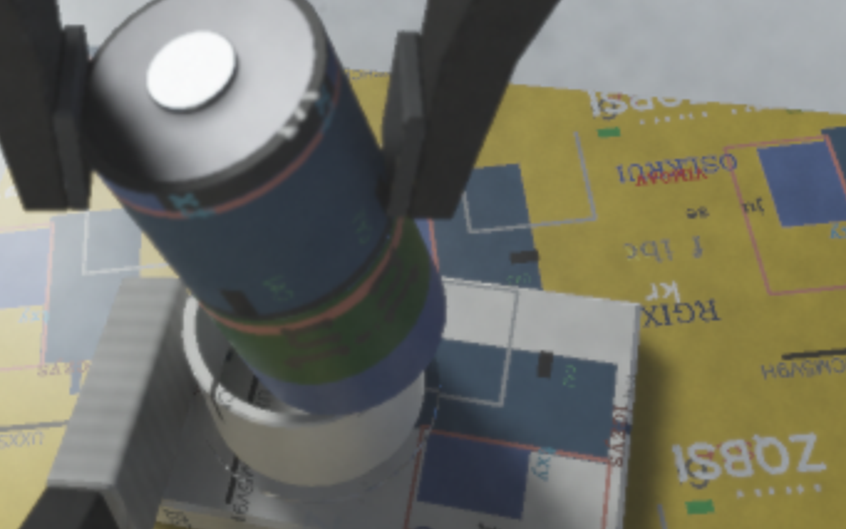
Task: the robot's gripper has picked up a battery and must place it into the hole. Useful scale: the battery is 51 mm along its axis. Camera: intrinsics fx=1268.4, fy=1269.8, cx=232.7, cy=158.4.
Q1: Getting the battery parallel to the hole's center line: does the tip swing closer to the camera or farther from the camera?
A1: Farther
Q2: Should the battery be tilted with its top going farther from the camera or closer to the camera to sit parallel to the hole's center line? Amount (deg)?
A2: 2 deg closer
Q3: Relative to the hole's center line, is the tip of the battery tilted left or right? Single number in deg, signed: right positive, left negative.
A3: 11
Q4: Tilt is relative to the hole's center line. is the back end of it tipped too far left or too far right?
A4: left
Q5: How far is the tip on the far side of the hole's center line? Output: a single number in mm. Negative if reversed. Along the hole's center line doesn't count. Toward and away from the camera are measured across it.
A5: -4
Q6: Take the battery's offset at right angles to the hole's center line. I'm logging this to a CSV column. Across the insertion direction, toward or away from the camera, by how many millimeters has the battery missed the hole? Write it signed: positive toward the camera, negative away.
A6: 4
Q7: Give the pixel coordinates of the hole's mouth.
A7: [298, 315]
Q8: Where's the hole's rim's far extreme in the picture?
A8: [278, 229]
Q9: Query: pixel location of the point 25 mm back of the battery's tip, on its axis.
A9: [280, 214]
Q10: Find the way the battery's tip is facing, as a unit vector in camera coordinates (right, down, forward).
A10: [0.35, 0.55, 0.76]
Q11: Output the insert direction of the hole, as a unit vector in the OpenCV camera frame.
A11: [0.17, 0.57, 0.80]
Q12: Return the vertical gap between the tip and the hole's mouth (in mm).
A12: 3
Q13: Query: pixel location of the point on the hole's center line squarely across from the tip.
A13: [294, 302]
